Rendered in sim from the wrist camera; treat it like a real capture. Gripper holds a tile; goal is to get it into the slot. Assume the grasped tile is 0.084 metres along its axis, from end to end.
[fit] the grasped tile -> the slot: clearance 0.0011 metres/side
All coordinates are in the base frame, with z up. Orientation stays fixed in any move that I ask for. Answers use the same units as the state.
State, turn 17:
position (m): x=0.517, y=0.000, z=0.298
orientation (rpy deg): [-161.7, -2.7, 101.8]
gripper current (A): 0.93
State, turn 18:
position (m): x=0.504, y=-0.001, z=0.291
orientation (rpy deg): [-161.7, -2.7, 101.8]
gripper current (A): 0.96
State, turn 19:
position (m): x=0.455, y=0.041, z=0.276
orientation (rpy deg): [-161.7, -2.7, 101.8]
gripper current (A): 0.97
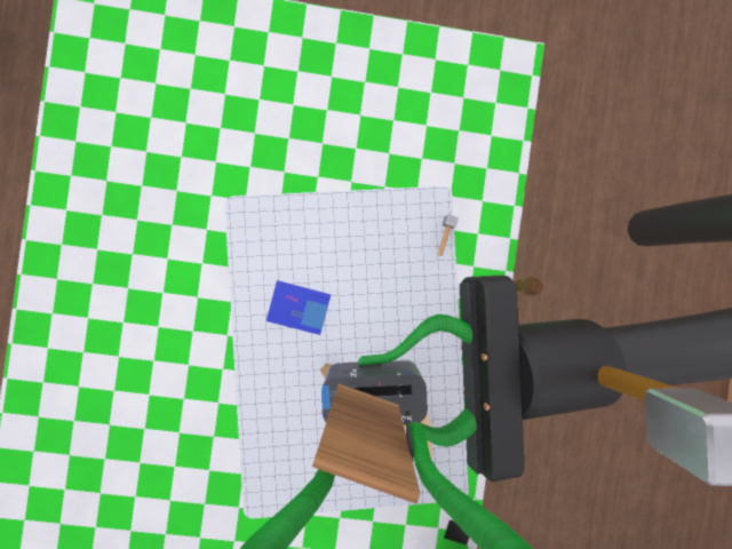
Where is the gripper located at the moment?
x=0.455, y=0.041, z=0.276
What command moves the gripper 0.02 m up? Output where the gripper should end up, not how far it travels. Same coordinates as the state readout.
x=0.455, y=0.041, z=0.296
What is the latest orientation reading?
[-161.7, -2.7, 101.8]
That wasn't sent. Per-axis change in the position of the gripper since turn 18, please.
x=-0.049, y=0.042, z=-0.015
